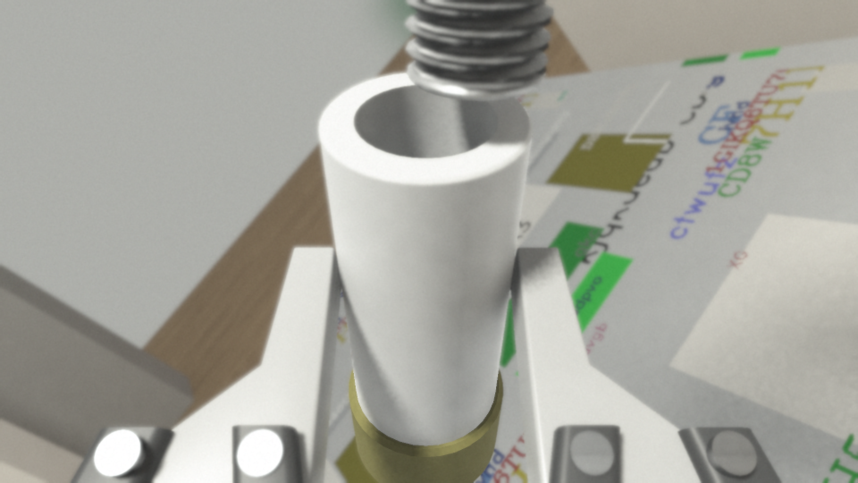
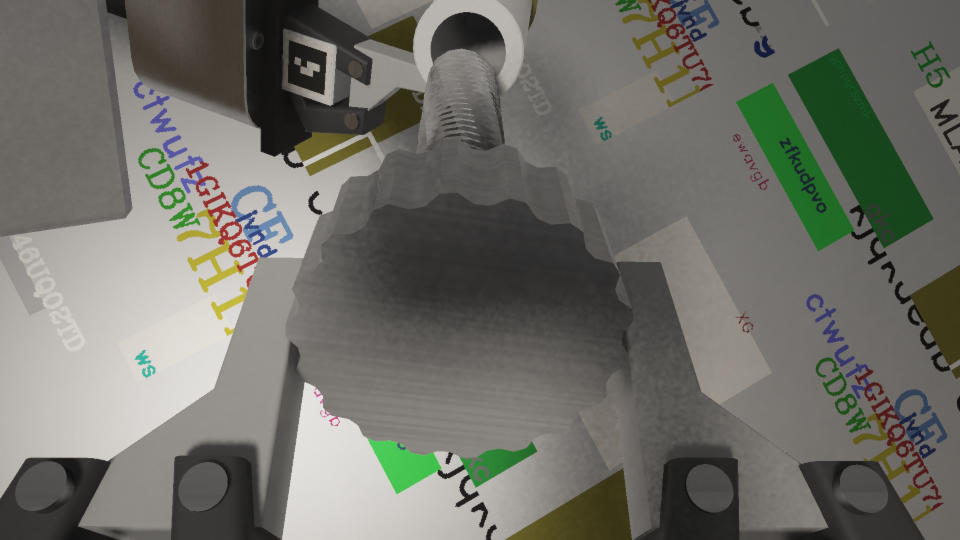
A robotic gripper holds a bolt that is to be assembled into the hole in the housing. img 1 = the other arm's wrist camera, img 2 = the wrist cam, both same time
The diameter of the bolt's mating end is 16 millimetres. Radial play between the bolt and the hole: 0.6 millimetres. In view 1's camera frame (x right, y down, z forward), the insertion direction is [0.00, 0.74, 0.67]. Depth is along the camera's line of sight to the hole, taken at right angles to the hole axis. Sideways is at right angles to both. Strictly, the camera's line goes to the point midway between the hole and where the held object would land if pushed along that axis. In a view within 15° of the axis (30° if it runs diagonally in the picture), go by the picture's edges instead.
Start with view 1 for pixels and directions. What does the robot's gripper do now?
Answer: Swing the bolt's back end 7° to the near side, pivoting on its tip. Move the bolt 6 mm left and 1 mm to the near side. Then guide it straight in.
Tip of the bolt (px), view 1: (475, 76)
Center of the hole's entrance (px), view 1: (425, 118)
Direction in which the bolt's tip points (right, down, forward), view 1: [0.00, 0.82, 0.57]
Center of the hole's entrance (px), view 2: (467, 52)
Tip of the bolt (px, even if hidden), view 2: (461, 83)
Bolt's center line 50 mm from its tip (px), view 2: (461, 187)
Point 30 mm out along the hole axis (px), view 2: (449, 95)
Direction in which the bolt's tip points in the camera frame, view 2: [-0.02, -0.57, 0.82]
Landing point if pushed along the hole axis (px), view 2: (464, 76)
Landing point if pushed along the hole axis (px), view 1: (473, 117)
